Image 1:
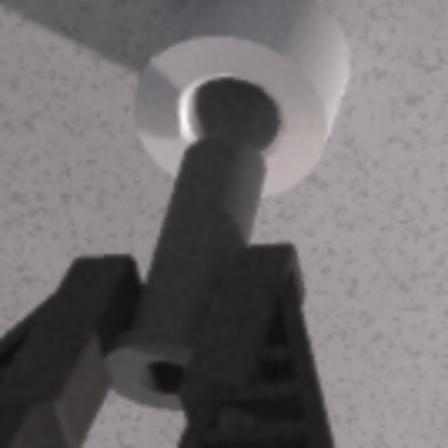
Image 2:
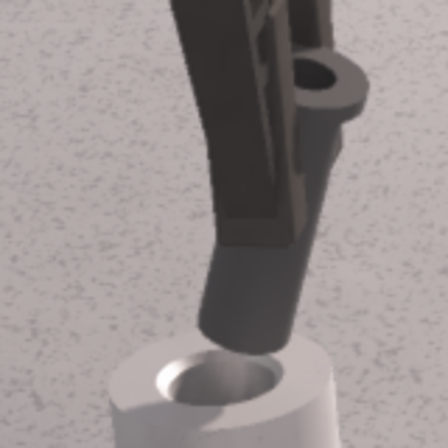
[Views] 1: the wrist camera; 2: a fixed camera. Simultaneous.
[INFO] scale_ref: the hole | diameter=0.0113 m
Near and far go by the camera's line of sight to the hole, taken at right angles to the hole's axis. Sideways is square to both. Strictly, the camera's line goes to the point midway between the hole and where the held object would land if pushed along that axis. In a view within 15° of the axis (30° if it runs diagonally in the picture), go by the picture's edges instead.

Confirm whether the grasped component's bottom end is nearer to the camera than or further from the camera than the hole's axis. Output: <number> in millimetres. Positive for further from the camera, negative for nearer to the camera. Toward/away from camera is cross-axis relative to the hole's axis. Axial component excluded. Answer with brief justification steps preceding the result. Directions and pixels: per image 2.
Image 2: tip at (243,328), hole at (220,377)
Image 1: tip at (225,164), hole at (231,120)
Let g be the gap along the axis, d the offset away from image 2's camera, and s the offset to the right in image 2
s ≈ 2.8 mm
In image 2 it looks 4.7 mm out along the axis: 0.89 g + 0.45 d = 4.7
In image 1 it looks 5.2 mm out along the axis: 0.52 g - 0.64 d + 0.57 s = 5.2
Solving: g = 5.8 mm, d = -1.0 mm
Answer: -1.0
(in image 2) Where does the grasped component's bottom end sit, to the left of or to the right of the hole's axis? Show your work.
Tip at (243,328), hole at (220,377)
Gap along the axis ≈ 5.7 mm
Pushed straight in, it lands at (248,378)
Its miss has a component of 27.7 px to the right
Scale that way ≈ 9.75 px/mm
Offset = 27.7 / 9.75 = 2.8 mm
Answer: Right
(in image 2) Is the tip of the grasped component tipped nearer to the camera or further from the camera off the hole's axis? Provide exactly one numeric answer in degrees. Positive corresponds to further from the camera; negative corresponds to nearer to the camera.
+7
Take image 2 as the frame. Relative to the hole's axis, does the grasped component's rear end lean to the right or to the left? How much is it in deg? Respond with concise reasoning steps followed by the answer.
Tip at (243,328)
30 mm back along its center line: (303,80)
If it were straight, that would be at (216,61)
The difference has a component of 84.7 px to the right
At about 10.07 px/mm, that's 84.7 / 10.07 = 8.4 mm
Its rear end leans asin(8.4 / 30) = 16° that way, so its tip points to the left
Answer: Right, 16 deg
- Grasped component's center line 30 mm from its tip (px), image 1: (168,372)
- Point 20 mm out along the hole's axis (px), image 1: (189,205)
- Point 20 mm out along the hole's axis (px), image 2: (202,202)
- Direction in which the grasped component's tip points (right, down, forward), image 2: [-0.26, 0.84, 0.48]
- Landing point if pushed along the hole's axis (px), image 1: (235,141)
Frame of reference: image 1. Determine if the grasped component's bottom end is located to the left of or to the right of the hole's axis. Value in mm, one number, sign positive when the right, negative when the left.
+1.5
